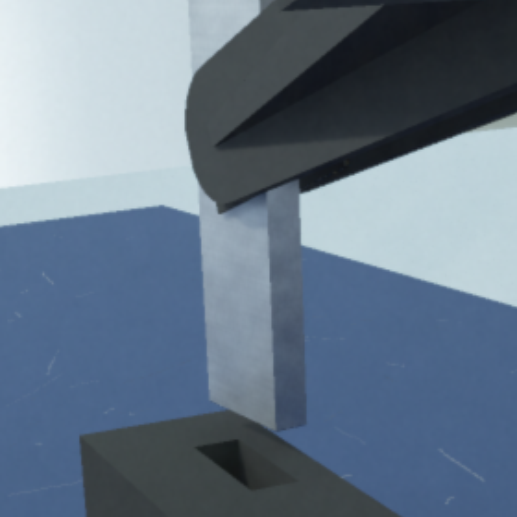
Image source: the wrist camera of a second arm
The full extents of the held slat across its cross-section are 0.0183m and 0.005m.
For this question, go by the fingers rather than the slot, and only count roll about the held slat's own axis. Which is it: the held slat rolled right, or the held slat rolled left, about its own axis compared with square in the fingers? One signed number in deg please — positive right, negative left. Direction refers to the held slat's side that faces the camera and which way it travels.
3
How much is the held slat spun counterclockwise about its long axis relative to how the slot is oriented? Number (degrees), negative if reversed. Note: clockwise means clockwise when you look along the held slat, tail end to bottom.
7
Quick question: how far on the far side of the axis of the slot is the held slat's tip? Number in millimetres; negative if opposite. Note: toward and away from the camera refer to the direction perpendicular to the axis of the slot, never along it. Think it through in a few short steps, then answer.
Bottom at (256, 413), slot at (244, 463)
Gap along the axis ≈ 3.8 mm
Pushed straight in, it lands at (258, 438)
Its miss has a component of 24.5 px away from the camera
Scale that way ≈ 2.34 px/mm
Offset = 24.5 / 2.34 = 10.5 mm
So: 10.5
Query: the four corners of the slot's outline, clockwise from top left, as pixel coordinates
(193, 447), (238, 439), (299, 481), (251, 490)
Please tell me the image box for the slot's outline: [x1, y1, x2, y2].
[193, 439, 299, 490]
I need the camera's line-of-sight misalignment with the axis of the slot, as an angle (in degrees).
71
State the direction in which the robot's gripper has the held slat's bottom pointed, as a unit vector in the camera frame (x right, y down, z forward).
[0.04, 0.94, 0.33]
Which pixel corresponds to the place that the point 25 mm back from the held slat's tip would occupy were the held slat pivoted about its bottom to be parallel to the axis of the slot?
(249, 237)
